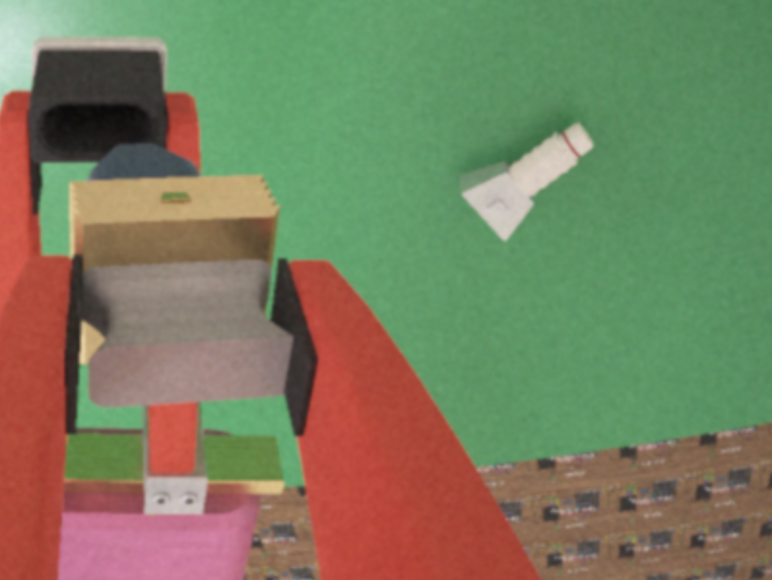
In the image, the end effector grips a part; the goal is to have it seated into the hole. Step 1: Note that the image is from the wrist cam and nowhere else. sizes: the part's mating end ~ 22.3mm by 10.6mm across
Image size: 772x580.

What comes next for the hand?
Tilt the part's rear end 6° to the left and 4° further from the camera, pivoting on its tip. Shift the part 8.2 mm to the left and 4.5 mm nearer to the camera. Then slide it straight in.

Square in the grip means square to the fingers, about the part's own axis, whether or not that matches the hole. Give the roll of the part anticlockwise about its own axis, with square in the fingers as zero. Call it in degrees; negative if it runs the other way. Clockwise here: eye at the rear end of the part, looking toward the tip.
0

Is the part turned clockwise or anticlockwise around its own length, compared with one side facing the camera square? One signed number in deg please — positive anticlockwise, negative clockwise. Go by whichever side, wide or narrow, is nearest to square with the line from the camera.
-16
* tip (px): (136, 154)
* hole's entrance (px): (97, 130)
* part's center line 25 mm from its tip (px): (153, 214)
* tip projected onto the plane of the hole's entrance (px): (136, 149)
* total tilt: 7°
